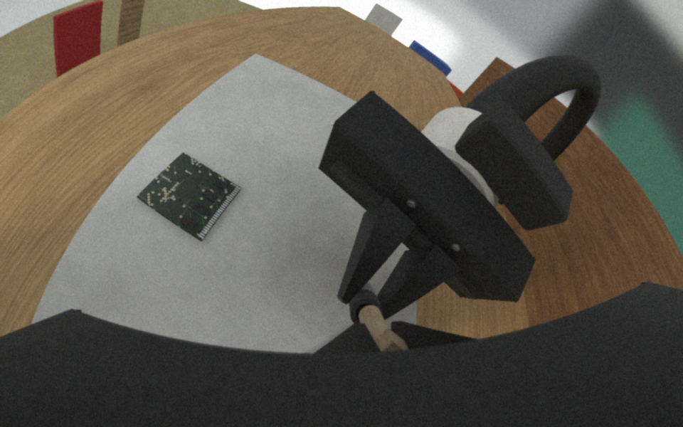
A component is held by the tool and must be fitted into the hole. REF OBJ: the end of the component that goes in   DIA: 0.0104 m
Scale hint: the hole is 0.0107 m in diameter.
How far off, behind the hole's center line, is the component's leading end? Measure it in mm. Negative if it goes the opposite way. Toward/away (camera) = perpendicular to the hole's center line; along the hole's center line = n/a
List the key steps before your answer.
Tip at [369, 314], hole at [366, 313]
Gap along the axis ≈ 0.2 mm
Pushed straight in, it lands at [369, 314]
Its miss has a component of 1.5 px away from the viewer
Scale that way ≈ 1.89 px/mm
Offset = 1.5 / 1.89 = 0.8 mm
Final answer: 0.8

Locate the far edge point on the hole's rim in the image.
[369, 323]

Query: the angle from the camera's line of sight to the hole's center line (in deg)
23°

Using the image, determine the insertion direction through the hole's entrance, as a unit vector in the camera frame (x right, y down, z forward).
[0.01, -0.03, 1.00]
